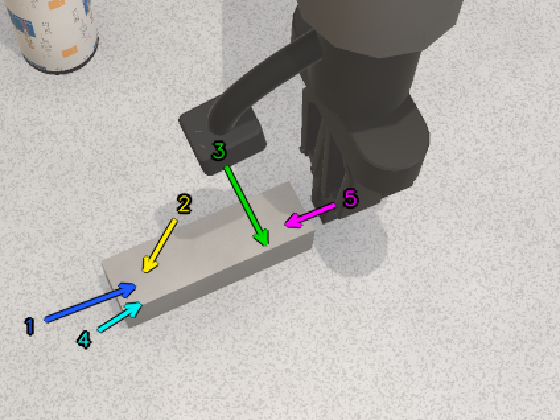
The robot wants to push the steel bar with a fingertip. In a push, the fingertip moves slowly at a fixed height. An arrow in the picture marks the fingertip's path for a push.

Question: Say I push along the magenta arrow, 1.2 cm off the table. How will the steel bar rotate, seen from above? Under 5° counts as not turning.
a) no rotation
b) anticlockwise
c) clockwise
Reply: a
